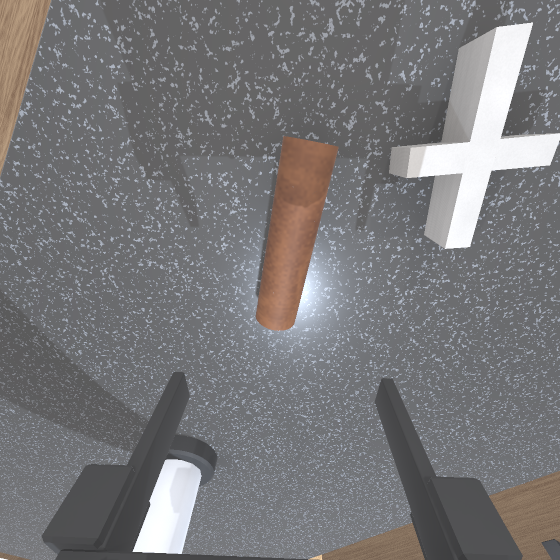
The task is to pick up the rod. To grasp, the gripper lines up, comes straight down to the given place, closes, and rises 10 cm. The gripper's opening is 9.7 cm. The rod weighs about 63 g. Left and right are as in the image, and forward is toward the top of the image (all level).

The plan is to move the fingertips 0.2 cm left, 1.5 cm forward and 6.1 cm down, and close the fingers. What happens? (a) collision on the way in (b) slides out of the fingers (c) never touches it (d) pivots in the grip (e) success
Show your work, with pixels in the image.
Open fingertips: (211, 296) and (351, 299)
Their height above the table: 3.5 cm
Way in: clear.
Between the pads: nothing. They close 0.2 cm short of it.
Answer: c

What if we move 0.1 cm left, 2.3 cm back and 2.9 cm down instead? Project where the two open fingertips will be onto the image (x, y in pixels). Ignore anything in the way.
(207, 371) and (355, 375)

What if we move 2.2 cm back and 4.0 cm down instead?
(213, 357) and (353, 361)
